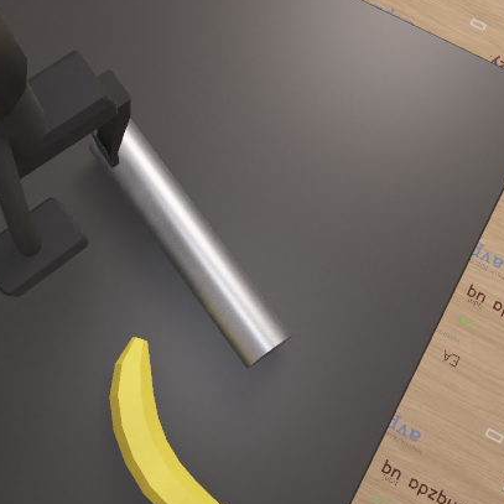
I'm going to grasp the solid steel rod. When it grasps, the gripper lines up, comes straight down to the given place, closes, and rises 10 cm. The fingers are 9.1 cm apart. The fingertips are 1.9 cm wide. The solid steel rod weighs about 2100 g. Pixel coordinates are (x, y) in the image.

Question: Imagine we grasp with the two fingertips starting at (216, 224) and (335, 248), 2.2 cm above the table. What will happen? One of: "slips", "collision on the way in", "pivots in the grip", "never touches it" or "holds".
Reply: collision on the way in
